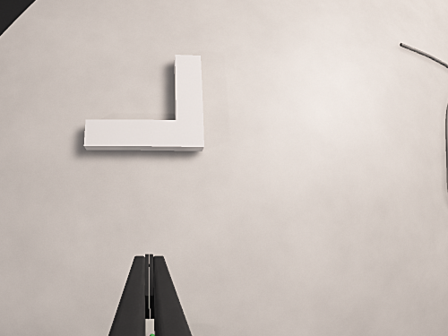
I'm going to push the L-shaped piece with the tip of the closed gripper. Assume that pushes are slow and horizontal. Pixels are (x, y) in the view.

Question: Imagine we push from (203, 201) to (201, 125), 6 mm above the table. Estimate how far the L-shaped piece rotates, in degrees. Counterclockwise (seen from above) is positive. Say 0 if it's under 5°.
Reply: 19

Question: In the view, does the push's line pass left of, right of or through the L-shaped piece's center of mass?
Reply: Right of it

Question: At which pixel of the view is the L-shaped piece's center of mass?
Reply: (162, 116)
